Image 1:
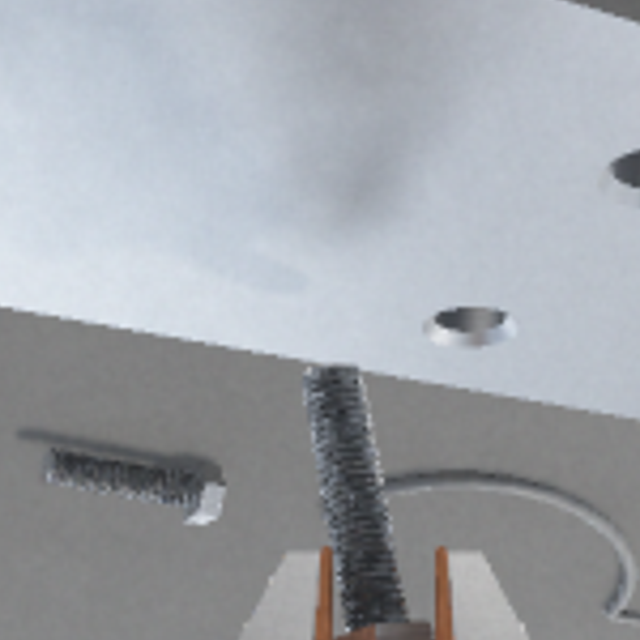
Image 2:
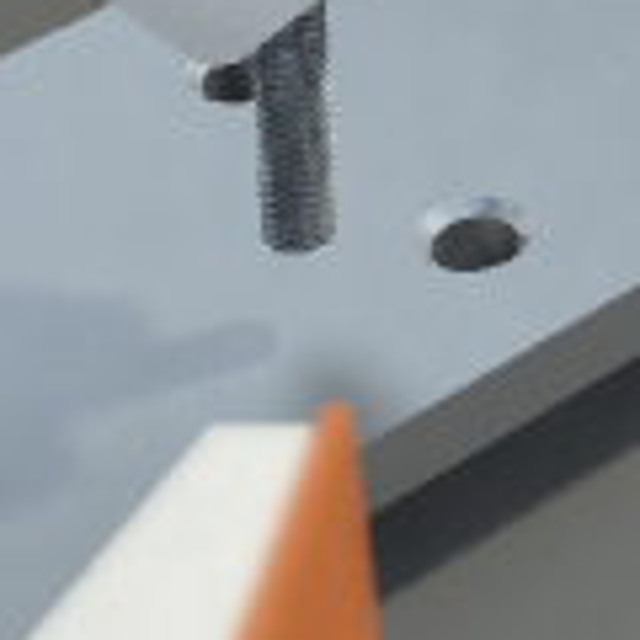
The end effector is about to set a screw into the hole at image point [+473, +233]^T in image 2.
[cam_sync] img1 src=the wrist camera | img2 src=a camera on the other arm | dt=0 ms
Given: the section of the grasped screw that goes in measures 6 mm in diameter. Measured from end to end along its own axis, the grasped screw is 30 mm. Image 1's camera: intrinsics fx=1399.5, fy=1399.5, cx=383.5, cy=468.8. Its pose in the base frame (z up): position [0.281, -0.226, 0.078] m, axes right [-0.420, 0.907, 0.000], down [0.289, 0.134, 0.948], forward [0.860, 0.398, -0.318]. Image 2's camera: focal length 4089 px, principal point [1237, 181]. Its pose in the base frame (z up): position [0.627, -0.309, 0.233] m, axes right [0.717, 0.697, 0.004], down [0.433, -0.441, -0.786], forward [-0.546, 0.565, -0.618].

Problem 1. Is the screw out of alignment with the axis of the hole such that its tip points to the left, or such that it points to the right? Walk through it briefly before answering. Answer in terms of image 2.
Tip at [299, 239]
10 mm back along its center line: [293, 128]
If it were straight, that would be at [281, 140]
The difference has a component of 13.1 px to the right
At about 13.03 px/mm, that's 13.1 / 13.03 = 1.0 mm
Its tail end leans asin(1.0 / 10) = 6° that way, so its tip points to the left
Answer: Left

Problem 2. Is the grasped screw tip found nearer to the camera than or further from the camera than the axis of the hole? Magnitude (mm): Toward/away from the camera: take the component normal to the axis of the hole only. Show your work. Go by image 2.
Image 2: tip at [299, 239], hole at [473, 233]
Image 1: tip at [331, 373], hole at [470, 327]
Let g be the gap along the axis, d the offset away from image 2's camera, and s the offset to the right in image 2
s ≈ -13.8 mm
In image 2 it looks 1.5 mm out along the axis: 0.79 g + 0.62 d + 0.02 s = 1.5
In image 1 it looks 4.0 mm out along the axis: 0.91 g - 0.21 d + 0.36 s = 4.0
Solving: g = 8.1 mm, d = -7.5 mm
Answer: Nearer, 7.5 mm

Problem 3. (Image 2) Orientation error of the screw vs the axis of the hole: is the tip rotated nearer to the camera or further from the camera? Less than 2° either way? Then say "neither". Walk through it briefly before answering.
If it were straight, the screw would be seen about 52° from end-on
It's seen about 61° from end-on
Its tail end leans 61 - 52 = 9° further from the camera, so its tip points nearer to the camera
Answer: Nearer

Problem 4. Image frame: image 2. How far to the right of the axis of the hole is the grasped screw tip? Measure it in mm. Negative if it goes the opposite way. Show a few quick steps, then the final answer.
Tip at [299, 239], hole at [473, 233]
Gap along the axis ≈ 8.1 mm
Pushed straight in, it lands at [313, 316]
Its miss has a component of 171.0 px to the left
Scale that way ≈ 12.41 px/mm
Offset = 171.0 / 12.41 = 13.8 mm
Answer: -13.8
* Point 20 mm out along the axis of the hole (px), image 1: [474, 514]
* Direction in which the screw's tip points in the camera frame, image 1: [-0.18, -0.93, 0.31]
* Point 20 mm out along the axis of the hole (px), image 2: [445, 40]
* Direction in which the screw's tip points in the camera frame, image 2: [-0.06, 0.88, 0.47]
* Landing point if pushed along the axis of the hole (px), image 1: [332, 297]
